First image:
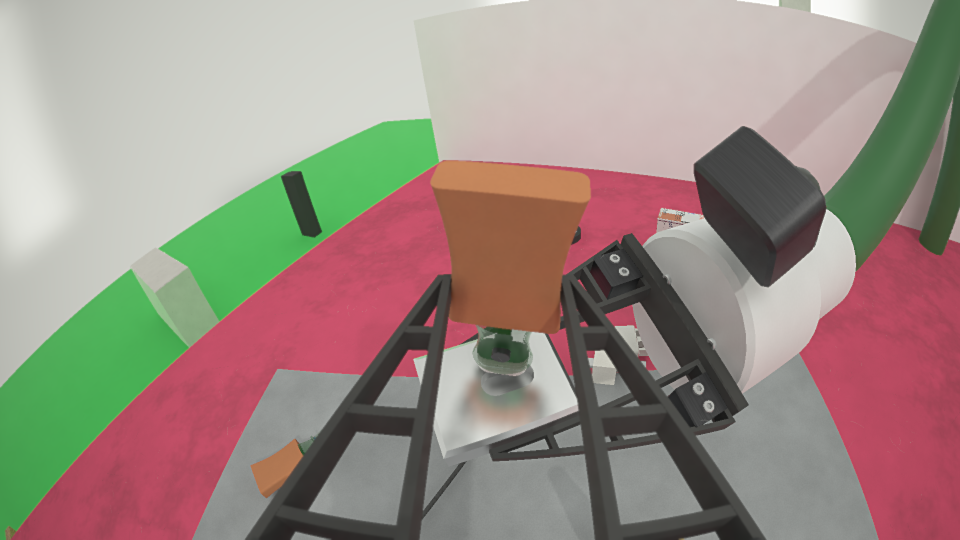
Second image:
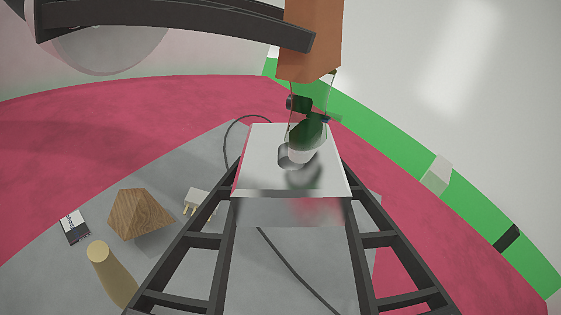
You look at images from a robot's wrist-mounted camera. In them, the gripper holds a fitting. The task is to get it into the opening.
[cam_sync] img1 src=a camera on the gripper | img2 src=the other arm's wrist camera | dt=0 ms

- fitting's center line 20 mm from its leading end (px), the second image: (310, 98)
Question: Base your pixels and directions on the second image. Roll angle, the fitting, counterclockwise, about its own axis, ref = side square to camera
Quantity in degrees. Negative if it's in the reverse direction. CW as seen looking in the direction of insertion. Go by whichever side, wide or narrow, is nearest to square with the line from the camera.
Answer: -21.2
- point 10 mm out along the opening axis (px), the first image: (508, 365)
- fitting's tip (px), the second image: (304, 151)
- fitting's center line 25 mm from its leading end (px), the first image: (504, 322)
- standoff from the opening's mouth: 1.5 mm
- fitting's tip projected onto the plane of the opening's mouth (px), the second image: (304, 154)
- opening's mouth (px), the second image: (291, 154)
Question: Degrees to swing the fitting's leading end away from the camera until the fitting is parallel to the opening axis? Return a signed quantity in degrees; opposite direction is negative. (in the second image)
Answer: -1.7
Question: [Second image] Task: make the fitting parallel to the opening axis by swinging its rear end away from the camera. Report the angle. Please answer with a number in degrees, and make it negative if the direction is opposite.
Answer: 1.7
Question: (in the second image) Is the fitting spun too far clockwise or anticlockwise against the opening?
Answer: clockwise
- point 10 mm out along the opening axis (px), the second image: (291, 130)
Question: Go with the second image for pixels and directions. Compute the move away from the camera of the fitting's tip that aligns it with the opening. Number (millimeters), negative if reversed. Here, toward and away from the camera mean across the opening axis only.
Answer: -0.4
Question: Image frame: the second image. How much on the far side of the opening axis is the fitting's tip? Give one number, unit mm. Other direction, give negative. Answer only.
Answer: 0.4
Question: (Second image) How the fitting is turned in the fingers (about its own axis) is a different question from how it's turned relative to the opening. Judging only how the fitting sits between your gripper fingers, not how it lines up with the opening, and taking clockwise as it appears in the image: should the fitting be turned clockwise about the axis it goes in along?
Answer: No
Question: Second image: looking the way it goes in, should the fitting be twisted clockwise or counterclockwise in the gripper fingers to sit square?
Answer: counterclockwise
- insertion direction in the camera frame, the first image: [0.02, 0.62, 0.78]
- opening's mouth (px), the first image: (507, 378)
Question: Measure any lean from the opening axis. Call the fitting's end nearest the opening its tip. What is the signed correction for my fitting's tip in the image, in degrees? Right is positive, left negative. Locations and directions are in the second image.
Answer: 2.7°
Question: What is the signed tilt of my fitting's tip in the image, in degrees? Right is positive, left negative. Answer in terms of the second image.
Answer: -2.7°
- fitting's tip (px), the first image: (502, 364)
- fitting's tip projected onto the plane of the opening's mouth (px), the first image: (502, 366)
